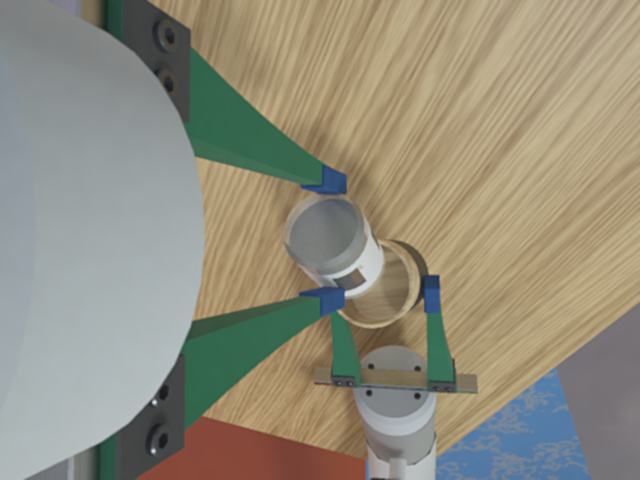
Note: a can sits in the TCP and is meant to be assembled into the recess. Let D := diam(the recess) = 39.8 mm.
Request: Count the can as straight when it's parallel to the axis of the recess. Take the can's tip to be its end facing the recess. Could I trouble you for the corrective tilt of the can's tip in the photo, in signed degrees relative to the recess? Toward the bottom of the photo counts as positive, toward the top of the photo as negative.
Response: -21°
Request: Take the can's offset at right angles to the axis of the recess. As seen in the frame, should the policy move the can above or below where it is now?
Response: Below
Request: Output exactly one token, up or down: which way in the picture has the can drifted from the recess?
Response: up
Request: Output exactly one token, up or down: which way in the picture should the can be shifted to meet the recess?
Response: down
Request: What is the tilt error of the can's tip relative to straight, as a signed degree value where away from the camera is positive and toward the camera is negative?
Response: +6°
